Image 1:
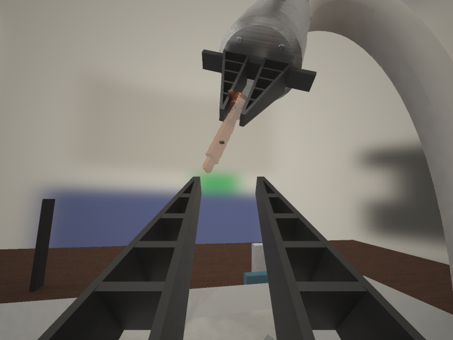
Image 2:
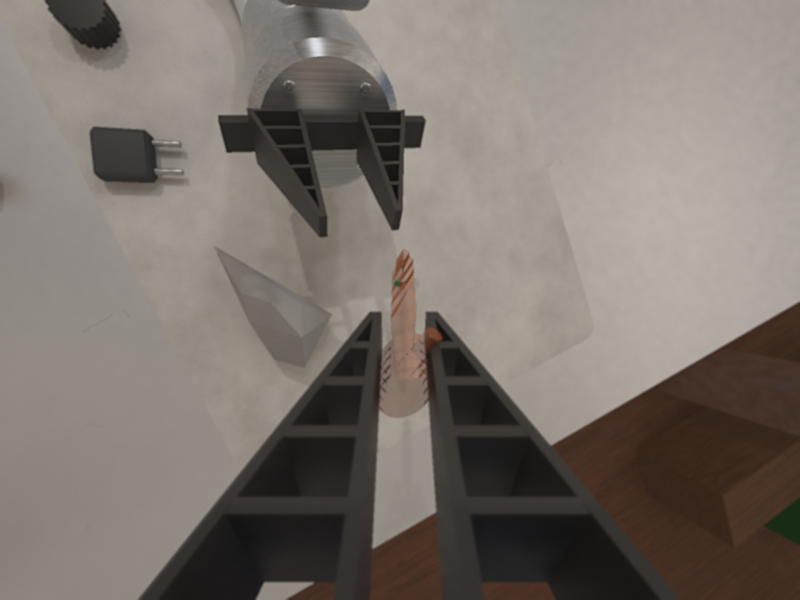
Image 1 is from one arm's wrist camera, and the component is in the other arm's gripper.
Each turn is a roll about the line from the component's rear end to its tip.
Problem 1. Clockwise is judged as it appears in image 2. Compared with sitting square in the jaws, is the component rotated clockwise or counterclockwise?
Clockwise
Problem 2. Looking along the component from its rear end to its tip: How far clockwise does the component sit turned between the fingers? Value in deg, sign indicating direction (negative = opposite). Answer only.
30
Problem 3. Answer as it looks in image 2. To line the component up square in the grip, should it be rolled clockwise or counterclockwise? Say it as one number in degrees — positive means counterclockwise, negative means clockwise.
30
